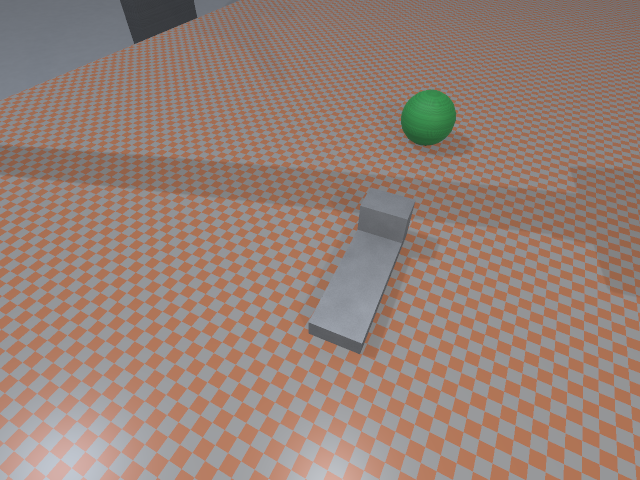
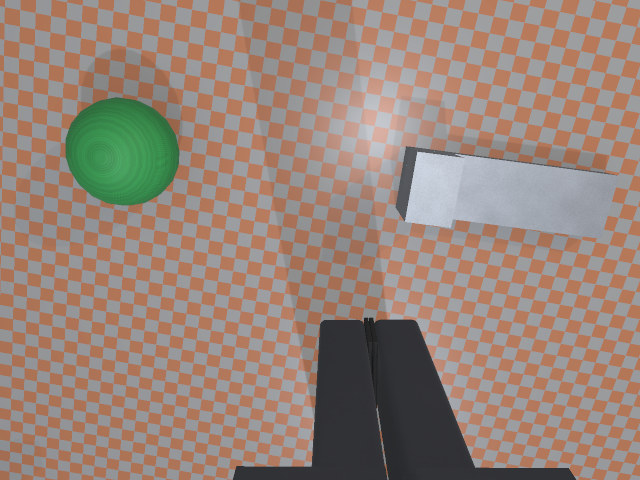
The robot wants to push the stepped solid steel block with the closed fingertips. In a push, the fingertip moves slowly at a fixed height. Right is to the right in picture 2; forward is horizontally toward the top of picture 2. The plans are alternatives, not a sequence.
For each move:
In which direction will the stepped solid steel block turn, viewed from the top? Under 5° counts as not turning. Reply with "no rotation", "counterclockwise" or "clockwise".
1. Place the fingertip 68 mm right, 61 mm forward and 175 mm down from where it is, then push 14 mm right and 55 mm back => counterclockwise
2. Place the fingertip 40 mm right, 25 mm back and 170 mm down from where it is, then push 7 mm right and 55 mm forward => clockwise
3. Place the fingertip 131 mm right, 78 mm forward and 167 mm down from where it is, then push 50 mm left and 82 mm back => clockwise
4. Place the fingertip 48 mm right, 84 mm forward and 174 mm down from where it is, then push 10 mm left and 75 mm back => counterclockwise
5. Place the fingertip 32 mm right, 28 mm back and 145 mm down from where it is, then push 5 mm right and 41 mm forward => clockwise
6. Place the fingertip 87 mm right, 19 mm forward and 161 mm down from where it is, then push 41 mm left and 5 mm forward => no rotation
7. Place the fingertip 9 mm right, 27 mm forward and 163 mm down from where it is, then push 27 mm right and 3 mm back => no rotation
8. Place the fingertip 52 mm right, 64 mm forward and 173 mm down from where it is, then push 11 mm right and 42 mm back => counterclockwise
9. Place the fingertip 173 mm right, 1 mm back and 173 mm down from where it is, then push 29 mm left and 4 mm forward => no rotation
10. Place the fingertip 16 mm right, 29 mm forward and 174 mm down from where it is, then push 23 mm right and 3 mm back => no rotation
